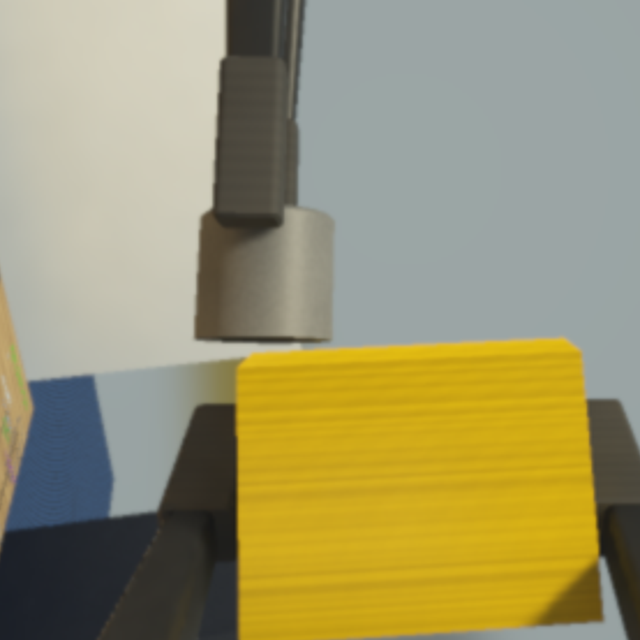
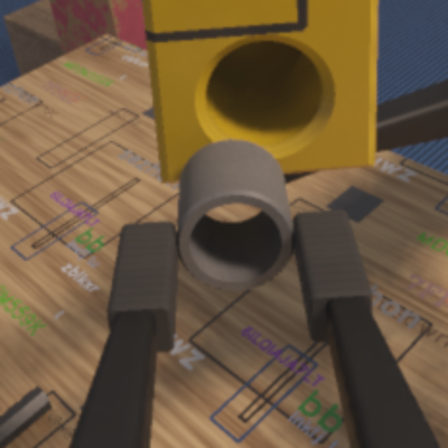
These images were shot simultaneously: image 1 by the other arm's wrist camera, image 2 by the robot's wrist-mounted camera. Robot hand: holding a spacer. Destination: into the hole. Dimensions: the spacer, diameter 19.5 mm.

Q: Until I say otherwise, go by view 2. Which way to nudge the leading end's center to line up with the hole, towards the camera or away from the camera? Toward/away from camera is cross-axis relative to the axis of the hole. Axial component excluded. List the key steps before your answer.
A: View 2: leading end at x=231, y=186, hole at x=265, y=99
View 1: leading end at x=263, y=340, hole at x=380, y=348
Let g be the gap along the axis, d the offset away from view 2's camera, and s the offset to the right in view 2
s ≈ -8.7 mm
In view 2 it looks 14.2 mm out along the axis: 0.47 g + 0.88 d + 0.06 s = 14.2
In view 1 it looks 2.0 mm out along the axis: 1.0 g + 0.01 s = 2.0
Solving: g = 2.1 mm, d = 15.6 mm
Answer: towards
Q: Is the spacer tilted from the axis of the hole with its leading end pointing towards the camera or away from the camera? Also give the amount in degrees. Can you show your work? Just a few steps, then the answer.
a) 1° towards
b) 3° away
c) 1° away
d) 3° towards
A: If it were straight, the spacer would be seen about 34° from end-on
It's seen about 31° from end-on
Its tail end leans 34 - 31 = 3° towards the camera, so its leading end points away from the camera
Answer: b
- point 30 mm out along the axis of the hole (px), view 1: x=371, y=133
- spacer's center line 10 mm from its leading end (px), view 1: x=266, y=269
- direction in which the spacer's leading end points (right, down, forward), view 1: [0.00, 0.97, -0.23]
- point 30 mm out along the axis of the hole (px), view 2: x=288, y=195
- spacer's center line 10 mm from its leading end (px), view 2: x=233, y=217
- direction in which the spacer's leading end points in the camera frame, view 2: [-0.02, -0.34, 0.94]
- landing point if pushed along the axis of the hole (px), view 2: x=231, y=180
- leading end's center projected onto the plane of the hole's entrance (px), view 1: x=263, y=354
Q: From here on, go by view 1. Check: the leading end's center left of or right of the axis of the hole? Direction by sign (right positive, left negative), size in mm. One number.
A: -16.2
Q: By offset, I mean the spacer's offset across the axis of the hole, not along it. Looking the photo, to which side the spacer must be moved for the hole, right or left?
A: Right
